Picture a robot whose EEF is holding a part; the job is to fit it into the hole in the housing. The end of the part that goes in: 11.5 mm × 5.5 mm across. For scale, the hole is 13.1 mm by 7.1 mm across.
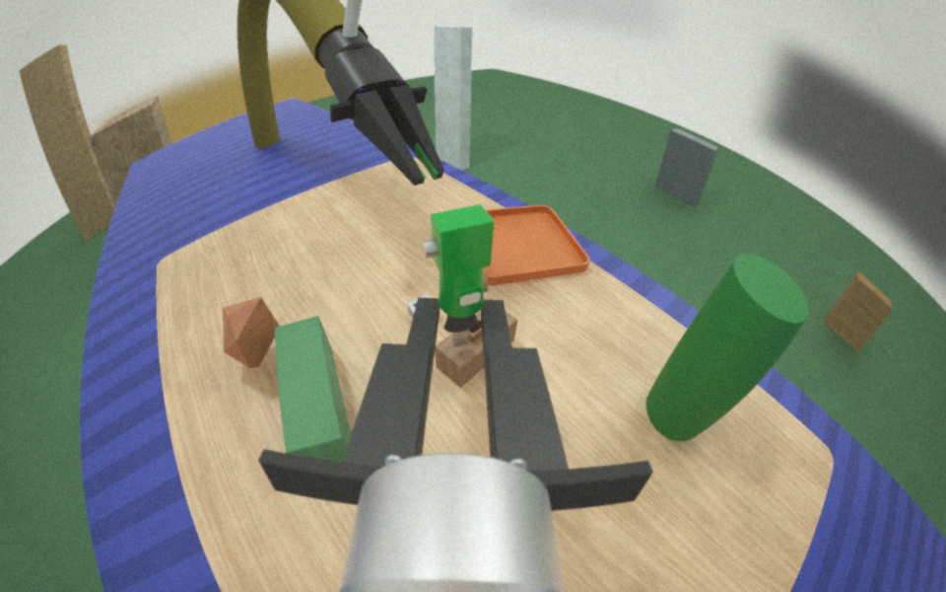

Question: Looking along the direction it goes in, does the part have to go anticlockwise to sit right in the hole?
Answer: Yes
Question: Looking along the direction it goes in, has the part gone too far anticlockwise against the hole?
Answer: No
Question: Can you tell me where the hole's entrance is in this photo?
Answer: (475, 326)
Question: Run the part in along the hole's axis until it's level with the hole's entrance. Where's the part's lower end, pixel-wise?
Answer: (460, 342)
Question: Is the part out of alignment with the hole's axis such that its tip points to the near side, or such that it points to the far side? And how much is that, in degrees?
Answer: 1° to the far side
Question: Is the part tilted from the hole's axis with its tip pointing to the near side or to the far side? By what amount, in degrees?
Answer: 1° to the far side
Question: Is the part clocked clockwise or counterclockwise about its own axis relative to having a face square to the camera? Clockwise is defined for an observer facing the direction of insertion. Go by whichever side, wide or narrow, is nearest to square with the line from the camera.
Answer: counterclockwise
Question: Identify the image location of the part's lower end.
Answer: (460, 342)
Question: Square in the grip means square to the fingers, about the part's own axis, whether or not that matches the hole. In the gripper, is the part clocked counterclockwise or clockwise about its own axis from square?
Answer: counterclockwise
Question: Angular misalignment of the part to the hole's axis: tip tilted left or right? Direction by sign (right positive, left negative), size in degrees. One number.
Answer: 0
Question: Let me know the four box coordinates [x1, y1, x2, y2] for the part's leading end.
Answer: [452, 338, 468, 347]
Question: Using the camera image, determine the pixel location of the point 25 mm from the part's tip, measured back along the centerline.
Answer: (461, 318)
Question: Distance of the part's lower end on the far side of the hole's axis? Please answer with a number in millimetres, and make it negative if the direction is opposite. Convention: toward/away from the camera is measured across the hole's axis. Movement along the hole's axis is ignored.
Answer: -14.7
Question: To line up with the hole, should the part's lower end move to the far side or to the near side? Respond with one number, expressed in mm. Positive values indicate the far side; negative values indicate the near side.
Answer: 14.7
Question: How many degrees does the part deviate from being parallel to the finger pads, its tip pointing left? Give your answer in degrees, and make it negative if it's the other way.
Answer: -1
